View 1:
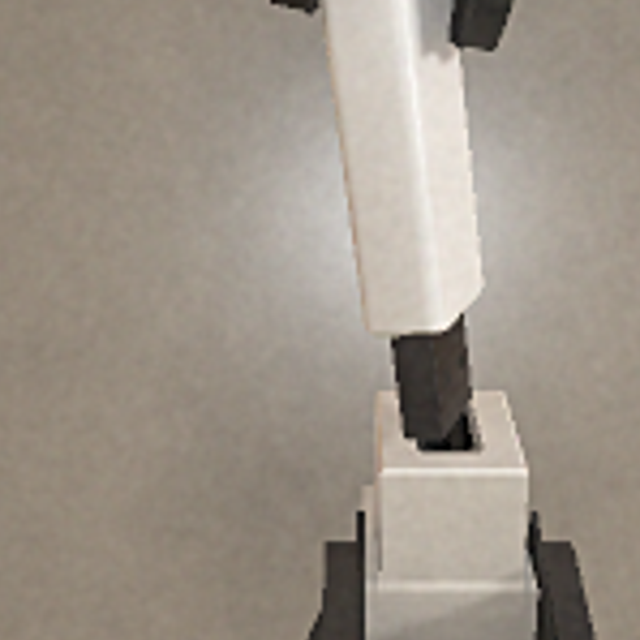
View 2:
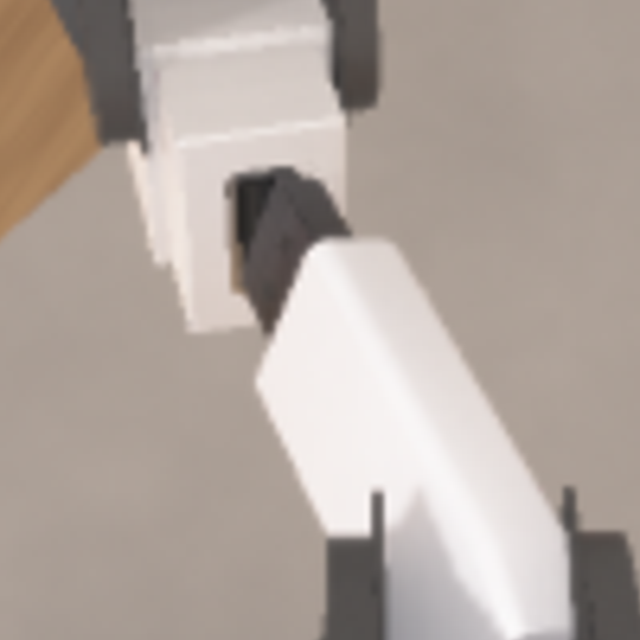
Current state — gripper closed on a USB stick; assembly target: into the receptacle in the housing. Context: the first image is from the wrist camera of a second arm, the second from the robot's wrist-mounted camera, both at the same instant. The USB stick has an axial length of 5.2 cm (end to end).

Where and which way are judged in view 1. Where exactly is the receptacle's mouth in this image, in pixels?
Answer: (446, 427)

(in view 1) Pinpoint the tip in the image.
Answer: (439, 419)

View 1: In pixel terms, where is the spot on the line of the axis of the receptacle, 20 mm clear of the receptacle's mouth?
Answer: (452, 248)

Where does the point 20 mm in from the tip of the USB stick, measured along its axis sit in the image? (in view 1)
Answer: (417, 237)

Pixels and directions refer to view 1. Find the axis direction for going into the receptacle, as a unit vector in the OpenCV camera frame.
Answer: [0.00, 0.92, 0.39]

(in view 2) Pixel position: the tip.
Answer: (278, 228)

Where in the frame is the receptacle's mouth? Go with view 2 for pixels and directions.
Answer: (265, 232)

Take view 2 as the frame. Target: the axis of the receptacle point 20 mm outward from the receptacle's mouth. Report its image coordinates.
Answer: (311, 379)

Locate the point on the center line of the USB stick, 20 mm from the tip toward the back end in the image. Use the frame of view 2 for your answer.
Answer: (357, 377)

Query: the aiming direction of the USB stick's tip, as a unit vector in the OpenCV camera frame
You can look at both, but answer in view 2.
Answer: [-0.35, -0.67, 0.65]

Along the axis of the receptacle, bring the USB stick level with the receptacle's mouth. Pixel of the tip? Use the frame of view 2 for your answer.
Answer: (275, 217)

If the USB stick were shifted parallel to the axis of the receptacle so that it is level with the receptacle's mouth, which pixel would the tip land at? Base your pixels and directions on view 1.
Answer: (438, 432)

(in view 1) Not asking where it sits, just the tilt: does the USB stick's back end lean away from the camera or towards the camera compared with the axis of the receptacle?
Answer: Away

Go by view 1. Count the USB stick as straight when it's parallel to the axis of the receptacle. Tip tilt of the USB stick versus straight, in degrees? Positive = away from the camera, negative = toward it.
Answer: -2°

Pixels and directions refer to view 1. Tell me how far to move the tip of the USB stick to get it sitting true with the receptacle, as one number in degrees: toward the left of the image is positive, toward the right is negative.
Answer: 8°

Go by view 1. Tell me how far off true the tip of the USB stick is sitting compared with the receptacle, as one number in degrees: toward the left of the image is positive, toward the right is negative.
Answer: -8°

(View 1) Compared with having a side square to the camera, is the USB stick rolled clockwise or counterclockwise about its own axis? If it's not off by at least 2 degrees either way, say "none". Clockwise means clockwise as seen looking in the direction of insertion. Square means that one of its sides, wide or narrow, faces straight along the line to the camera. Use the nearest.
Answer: Clockwise

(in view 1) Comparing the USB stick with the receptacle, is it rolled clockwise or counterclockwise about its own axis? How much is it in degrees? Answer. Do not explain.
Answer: 20 degrees clockwise

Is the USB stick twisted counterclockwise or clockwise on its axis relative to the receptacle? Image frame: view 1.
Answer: Clockwise
